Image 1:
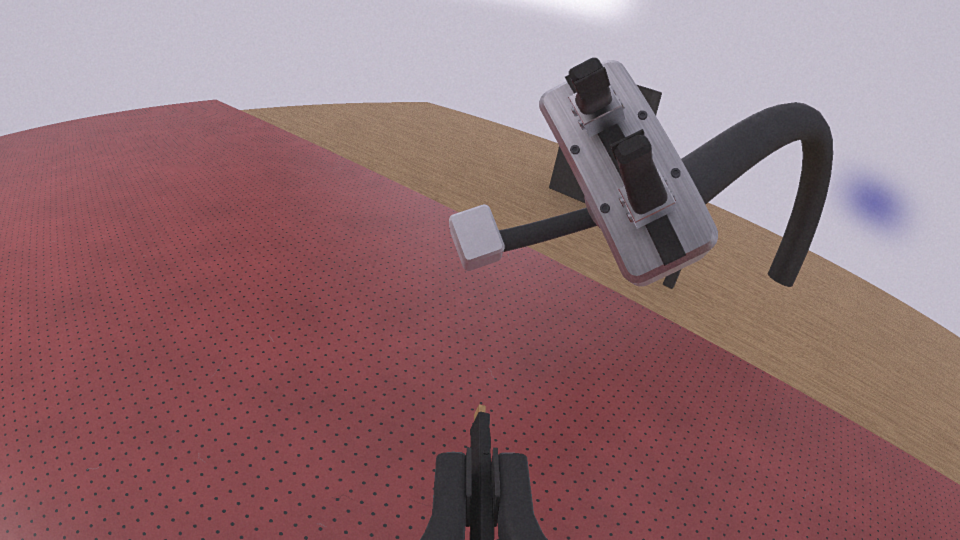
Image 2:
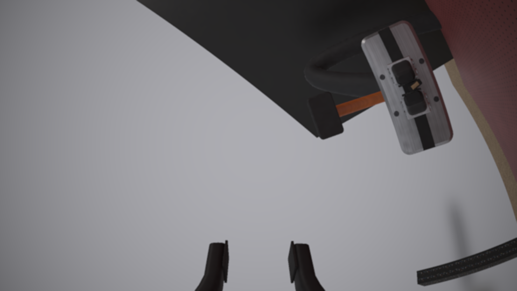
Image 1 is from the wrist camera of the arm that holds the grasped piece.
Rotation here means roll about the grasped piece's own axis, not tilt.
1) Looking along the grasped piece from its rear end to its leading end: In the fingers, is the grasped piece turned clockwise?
yes

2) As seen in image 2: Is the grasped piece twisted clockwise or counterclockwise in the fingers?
counterclockwise

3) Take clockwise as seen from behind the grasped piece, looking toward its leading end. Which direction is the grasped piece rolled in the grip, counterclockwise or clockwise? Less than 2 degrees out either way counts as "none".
clockwise

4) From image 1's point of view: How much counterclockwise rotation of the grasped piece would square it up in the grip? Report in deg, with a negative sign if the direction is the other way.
17
